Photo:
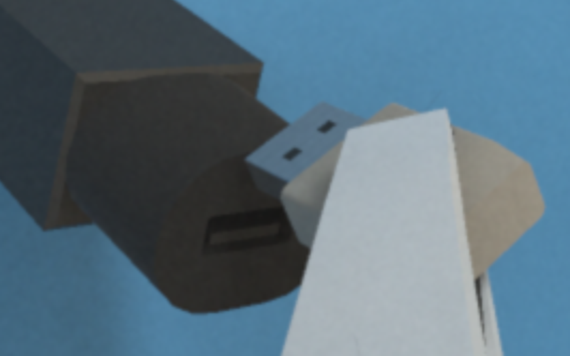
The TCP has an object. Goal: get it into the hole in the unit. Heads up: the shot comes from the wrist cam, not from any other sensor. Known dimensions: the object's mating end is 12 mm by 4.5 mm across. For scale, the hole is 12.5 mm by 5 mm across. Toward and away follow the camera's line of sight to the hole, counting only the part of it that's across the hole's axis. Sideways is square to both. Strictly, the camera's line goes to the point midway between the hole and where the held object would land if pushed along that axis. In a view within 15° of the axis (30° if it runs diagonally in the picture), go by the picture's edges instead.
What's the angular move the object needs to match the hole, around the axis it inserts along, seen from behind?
32 degrees clockwise

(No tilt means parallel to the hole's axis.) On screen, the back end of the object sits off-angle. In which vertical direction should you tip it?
Down

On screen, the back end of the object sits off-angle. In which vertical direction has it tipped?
Up

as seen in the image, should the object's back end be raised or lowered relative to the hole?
it should be lowered.

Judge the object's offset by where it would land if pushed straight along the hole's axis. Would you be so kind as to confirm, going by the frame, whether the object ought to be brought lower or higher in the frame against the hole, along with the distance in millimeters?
Lower, 10.4 mm
